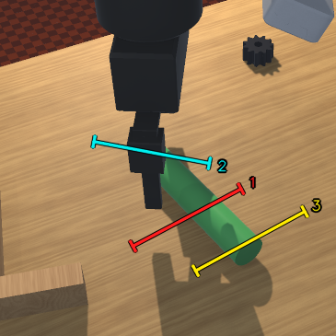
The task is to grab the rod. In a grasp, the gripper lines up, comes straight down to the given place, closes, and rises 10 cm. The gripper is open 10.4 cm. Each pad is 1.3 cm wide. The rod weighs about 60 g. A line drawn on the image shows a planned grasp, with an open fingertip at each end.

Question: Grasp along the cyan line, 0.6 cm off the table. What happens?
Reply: A finger catches its edge, and pushes it aside.
